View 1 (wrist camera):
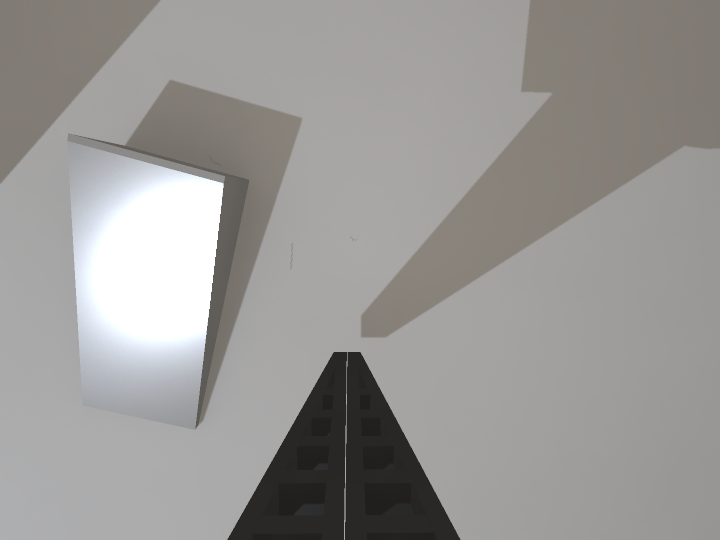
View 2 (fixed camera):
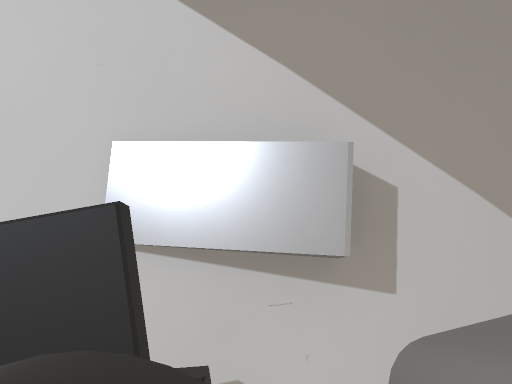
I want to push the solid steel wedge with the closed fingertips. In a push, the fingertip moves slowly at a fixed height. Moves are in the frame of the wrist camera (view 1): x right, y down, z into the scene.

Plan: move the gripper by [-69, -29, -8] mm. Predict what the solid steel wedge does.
It slides, and turns clockwise by about 15° (seen from above).

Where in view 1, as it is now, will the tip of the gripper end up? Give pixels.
[133, 281]

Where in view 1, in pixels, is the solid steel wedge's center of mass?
[157, 267]
